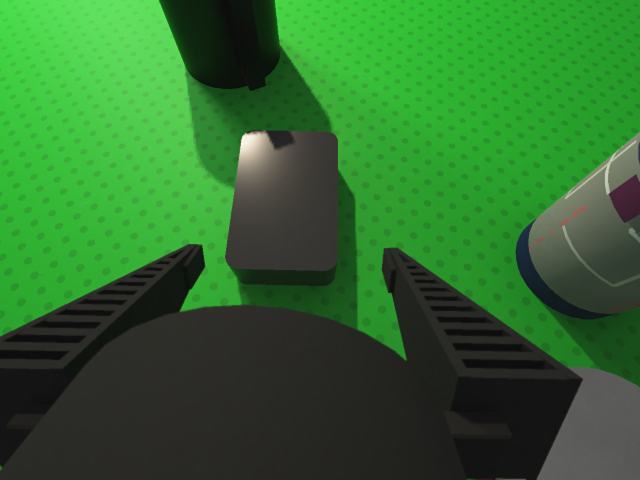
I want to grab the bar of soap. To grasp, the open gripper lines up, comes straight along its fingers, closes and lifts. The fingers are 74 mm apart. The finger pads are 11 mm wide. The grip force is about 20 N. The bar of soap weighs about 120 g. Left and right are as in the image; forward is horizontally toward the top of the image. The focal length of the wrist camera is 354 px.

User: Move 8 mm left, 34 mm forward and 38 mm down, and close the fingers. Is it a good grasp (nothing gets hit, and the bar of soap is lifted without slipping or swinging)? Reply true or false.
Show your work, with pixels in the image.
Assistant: Open fingertips: (218, 223) and (352, 225)
Their height above the table: 29 mm
Way in: clear.
The fingers overlap it by 3 mm from their tips.
Width at the pads: 59 mm
Once gripped, the pads press on it head-on.
Weight: about 120 g
Center of mass: (287, 205)
The pads can hold that.
Answer: true

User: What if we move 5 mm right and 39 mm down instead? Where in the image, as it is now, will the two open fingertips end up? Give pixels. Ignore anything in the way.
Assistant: (235, 283) and (379, 285)

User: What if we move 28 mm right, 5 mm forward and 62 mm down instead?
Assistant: (284, 287) and (412, 289)

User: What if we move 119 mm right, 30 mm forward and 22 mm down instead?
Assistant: (459, 216) and (606, 219)

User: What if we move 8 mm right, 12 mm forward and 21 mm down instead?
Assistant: (236, 249) and (390, 251)

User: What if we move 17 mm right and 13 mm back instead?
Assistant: (241, 284) and (426, 288)

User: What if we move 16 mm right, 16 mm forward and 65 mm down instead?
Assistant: (266, 271) and (389, 273)

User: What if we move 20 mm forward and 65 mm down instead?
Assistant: (240, 264) and (362, 266)

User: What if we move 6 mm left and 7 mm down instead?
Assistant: (195, 260) and (366, 263)
